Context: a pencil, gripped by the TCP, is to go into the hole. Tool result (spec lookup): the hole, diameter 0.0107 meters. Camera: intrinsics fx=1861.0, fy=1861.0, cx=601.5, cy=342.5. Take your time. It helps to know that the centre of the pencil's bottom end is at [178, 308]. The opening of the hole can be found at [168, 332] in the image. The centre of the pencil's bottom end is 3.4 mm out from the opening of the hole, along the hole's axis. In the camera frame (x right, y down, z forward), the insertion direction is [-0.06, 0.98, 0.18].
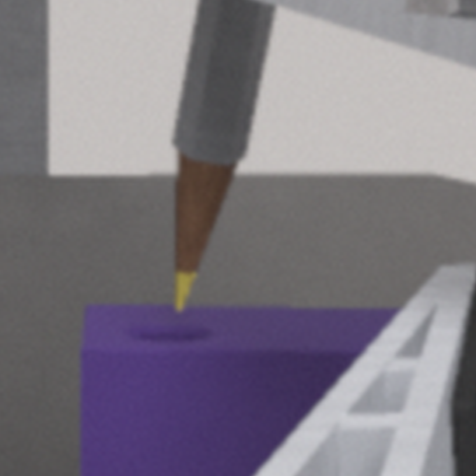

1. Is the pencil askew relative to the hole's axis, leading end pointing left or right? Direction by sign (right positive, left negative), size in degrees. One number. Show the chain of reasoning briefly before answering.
Leading end at [178, 308]
30 mm back along its center line: [216, 112]
If it were straight, that would be at [181, 98]
The difference has a component of 34.0 px right
At about 7.37 px/mm, that's 34.0 / 7.37 = 4.6 mm
Its top leans asin(4.6 / 30) = 9° that way, so its leading end points left
So: -9

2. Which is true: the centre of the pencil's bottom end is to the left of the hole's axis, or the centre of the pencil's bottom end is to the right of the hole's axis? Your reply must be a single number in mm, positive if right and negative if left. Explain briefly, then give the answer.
Leading end at [178, 308], hole at [168, 332]
Gap along the axis ≈ 3.4 mm
Pushed straight in, it lands at [177, 331]
Its miss has a component of 8.9 px right
Scale that way ≈ 7.15 px/mm
Offset = 8.9 / 7.15 = 1.2 mm
So: 1.2

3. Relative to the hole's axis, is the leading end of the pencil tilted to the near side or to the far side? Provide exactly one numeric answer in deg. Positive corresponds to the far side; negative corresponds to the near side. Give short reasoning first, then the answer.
If it were straight, the pencil would be seen about 80° from end-on
It's seen about 66° from end-on
Its top leans 80 - 66 = 14° to the near side, so its leading end points to the far side
So: 14
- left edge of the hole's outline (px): [130, 332]
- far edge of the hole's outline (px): [169, 326]
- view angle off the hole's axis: 79°
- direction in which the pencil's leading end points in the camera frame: [-0.26, 0.89, 0.38]
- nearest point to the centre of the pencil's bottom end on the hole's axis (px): [169, 309]
